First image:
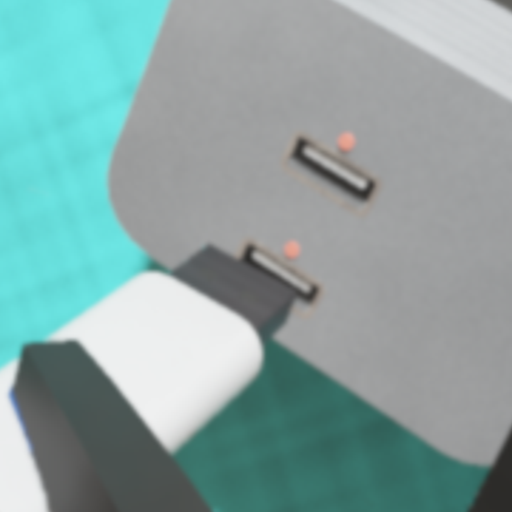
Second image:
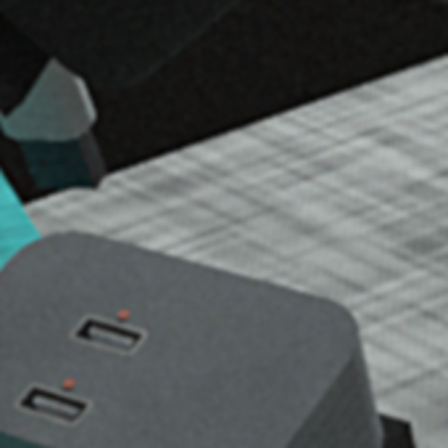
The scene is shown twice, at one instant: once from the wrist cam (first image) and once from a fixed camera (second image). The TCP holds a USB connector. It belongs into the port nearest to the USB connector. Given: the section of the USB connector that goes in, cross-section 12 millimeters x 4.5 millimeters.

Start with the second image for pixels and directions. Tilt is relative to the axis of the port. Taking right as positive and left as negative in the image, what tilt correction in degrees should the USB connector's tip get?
-3°
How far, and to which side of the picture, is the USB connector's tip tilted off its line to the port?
3° to the right
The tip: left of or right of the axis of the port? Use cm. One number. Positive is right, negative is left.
+0.24
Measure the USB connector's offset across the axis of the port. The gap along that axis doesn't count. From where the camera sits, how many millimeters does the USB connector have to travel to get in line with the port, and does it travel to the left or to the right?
2.4 mm, to the left
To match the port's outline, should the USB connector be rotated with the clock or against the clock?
with
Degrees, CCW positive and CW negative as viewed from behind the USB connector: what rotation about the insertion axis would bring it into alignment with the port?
-9°
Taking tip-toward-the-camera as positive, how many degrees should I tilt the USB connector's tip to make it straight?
-5 degrees
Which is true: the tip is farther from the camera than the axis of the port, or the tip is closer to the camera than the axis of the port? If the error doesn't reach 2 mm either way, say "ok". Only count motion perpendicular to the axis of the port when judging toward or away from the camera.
ok
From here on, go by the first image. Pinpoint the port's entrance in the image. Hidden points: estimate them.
[330, 173]
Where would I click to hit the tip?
[247, 283]
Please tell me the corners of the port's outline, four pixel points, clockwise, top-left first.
[299, 135], [377, 182], [361, 212], [285, 165]
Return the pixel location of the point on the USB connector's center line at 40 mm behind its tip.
[34, 451]
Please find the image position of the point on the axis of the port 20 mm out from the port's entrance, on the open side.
[279, 239]
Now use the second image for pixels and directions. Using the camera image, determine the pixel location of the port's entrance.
[108, 335]
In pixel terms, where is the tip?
[73, 181]
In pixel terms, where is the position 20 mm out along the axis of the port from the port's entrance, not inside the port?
[81, 253]
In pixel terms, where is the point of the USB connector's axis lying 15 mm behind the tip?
[44, 110]
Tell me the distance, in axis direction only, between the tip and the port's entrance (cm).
3.47 cm
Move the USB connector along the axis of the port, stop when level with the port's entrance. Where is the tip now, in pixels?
[119, 326]
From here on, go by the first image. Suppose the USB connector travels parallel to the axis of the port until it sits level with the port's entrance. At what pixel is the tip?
[343, 161]
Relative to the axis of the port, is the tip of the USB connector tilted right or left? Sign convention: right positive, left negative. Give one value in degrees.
+6
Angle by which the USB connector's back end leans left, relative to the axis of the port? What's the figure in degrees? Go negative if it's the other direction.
+6
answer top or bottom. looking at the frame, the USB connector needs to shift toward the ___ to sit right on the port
bottom
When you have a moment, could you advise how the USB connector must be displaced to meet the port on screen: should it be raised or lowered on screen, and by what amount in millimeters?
Lowered, 2.4 mm
